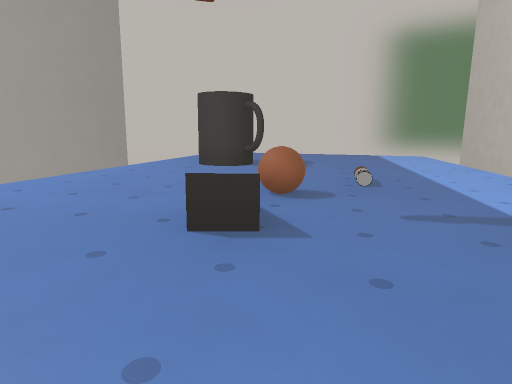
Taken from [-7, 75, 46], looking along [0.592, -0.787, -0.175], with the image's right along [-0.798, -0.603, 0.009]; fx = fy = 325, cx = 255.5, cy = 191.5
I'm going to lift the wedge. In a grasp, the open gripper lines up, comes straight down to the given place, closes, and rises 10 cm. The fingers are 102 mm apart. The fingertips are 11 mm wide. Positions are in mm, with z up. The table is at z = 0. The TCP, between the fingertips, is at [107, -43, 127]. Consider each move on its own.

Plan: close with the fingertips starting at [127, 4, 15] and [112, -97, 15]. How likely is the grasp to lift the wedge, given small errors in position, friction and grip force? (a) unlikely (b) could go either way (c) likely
a

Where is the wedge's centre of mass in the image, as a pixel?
[225, 202]

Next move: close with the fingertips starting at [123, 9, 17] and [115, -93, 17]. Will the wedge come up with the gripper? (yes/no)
no
